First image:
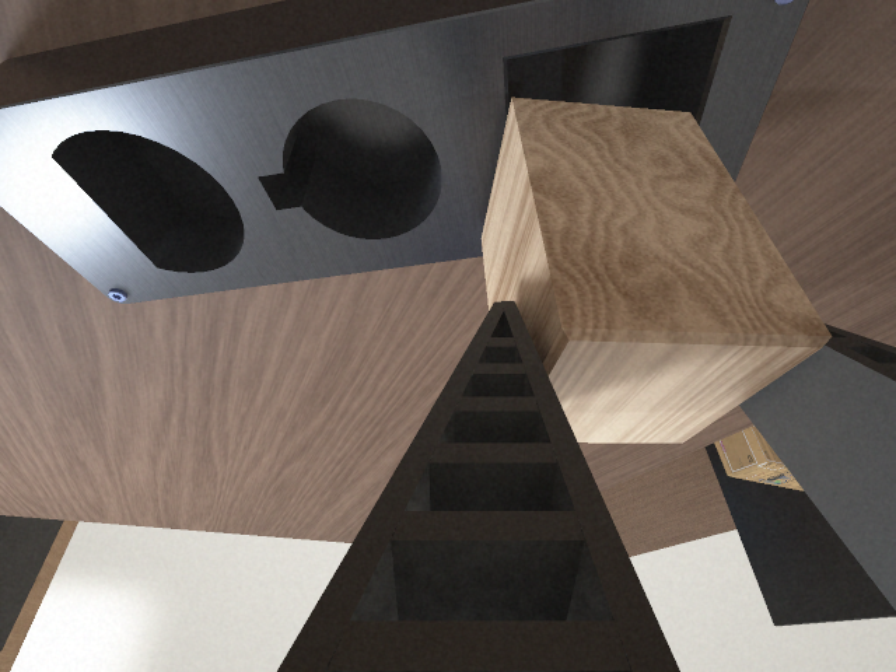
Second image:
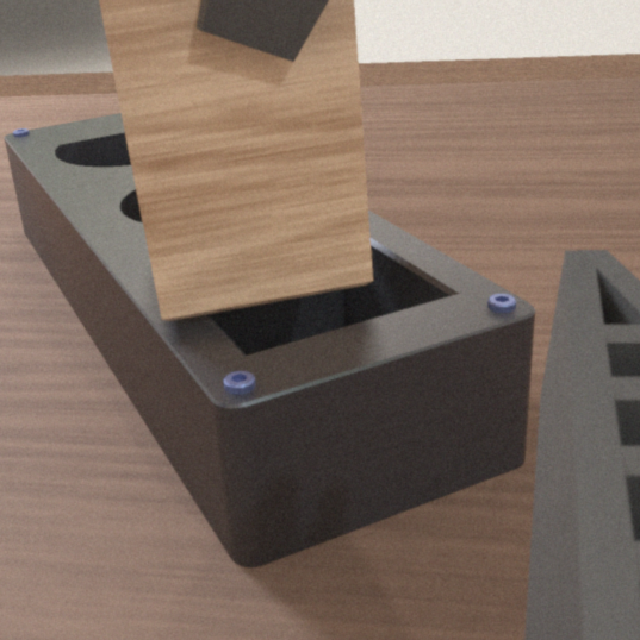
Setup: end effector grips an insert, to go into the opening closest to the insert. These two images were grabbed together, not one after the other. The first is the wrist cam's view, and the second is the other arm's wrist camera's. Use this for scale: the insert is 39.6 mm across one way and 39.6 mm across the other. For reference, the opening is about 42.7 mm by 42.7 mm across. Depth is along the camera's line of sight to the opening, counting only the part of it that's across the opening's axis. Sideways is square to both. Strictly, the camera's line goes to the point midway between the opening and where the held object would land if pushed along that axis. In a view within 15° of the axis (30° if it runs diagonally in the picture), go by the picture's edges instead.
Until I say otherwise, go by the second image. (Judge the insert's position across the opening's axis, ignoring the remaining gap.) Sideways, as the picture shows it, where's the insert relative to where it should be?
Too far left
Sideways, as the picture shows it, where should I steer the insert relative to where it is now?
Further right
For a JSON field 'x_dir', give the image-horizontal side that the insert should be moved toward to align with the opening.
right
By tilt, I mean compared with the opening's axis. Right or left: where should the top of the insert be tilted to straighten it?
right
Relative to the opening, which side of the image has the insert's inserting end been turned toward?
Right
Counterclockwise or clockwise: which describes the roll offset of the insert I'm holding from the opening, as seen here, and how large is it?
Clockwise, 15°.
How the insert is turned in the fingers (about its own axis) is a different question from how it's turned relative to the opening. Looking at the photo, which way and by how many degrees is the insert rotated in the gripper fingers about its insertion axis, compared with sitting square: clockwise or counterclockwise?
clockwise, 6°
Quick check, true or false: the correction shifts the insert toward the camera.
True
